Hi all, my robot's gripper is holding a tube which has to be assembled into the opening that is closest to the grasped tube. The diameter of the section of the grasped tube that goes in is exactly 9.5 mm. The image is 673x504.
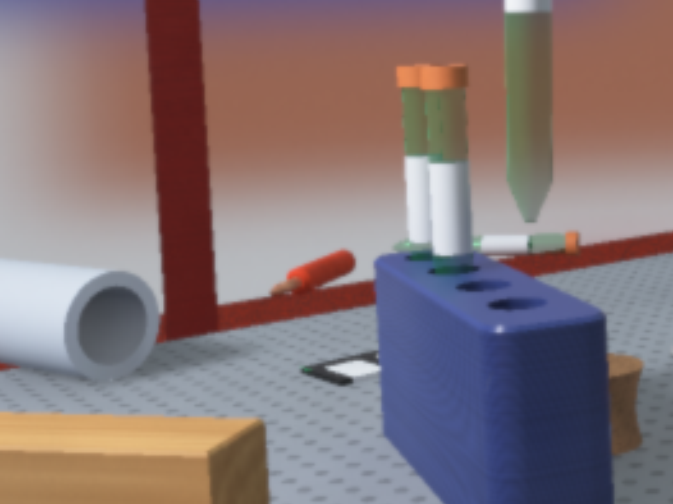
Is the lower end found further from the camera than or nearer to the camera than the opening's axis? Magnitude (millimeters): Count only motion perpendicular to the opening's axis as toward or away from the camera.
Unclear from this view: probably between 6.0 mm nearer and 6.0 mm further. I'd look again from closer, or from another side.

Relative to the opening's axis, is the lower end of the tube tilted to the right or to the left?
Left
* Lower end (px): (530, 221)
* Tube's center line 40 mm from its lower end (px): (528, 29)
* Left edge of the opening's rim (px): (486, 305)
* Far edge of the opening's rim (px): (517, 297)
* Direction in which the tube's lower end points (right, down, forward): [0.00, 1.00, 0.09]
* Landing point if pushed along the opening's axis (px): (533, 300)
